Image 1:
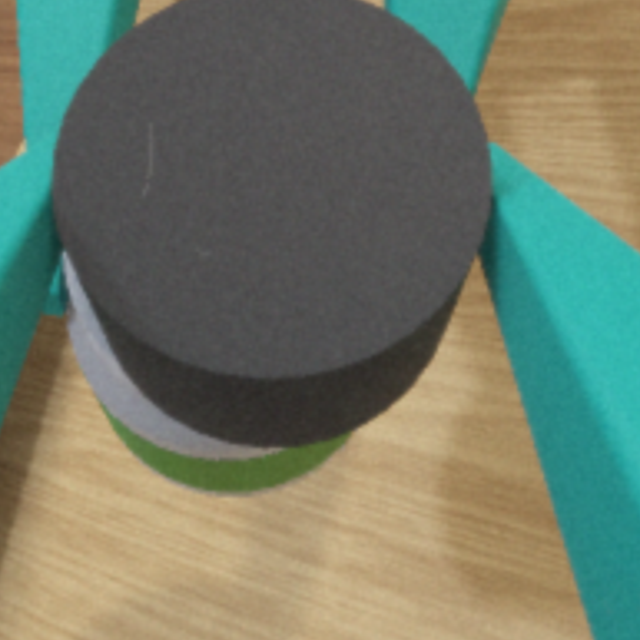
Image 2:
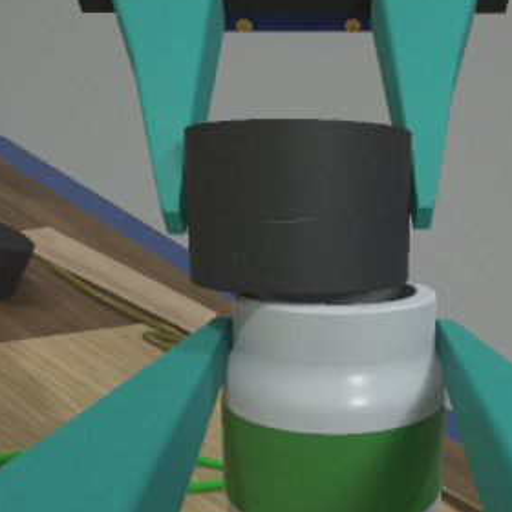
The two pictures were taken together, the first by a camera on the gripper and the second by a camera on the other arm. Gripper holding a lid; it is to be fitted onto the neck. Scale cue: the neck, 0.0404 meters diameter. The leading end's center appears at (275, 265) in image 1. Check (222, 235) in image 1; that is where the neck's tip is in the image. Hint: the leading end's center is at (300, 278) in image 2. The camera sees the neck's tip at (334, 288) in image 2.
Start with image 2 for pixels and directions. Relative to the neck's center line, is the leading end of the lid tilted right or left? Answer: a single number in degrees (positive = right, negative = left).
0
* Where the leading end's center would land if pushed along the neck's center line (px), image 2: (300, 284)
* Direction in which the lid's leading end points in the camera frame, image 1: [-0.02, 0.50, 0.87]
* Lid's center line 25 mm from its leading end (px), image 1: (273, 177)
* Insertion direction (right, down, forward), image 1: [-0.01, 0.52, 0.85]
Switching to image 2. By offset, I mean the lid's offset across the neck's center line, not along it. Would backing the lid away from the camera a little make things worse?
Yes
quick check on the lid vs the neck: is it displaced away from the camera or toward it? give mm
away from the camera, 4.5 mm
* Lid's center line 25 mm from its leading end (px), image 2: (299, 153)
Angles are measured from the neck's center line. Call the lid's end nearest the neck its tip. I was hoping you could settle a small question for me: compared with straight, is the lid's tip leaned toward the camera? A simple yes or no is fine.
Yes
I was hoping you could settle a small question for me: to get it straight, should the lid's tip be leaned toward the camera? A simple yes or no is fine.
No
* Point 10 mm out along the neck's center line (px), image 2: (335, 238)
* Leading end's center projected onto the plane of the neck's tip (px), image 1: (276, 269)
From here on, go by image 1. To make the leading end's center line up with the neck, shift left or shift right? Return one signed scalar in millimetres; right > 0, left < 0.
-6.3
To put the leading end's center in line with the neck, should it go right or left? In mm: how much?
Left, 6.3 mm
